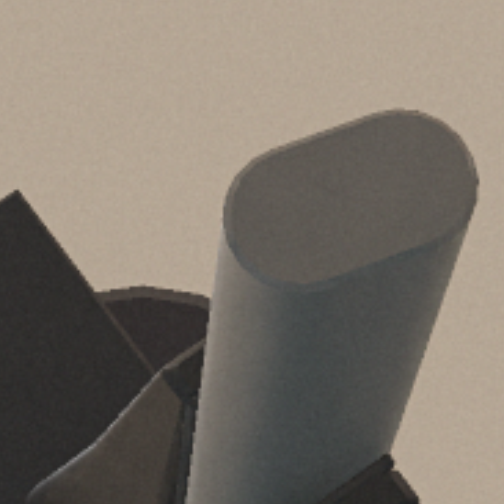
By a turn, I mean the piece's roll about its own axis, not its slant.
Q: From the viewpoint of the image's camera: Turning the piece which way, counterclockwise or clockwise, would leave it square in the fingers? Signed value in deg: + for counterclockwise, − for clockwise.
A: 15
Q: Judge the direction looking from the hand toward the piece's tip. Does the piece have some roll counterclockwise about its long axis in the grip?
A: Yes
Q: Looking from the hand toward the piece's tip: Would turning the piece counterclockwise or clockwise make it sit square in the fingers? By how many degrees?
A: Clockwise, 15°
